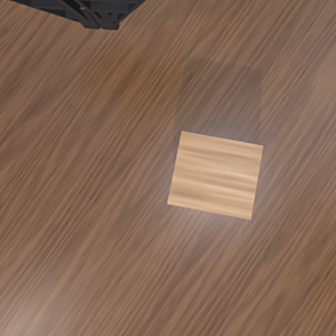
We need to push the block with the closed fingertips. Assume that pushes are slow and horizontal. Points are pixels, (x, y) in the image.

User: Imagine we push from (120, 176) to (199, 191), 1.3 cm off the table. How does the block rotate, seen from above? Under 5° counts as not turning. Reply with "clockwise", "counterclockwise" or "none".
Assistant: counterclockwise
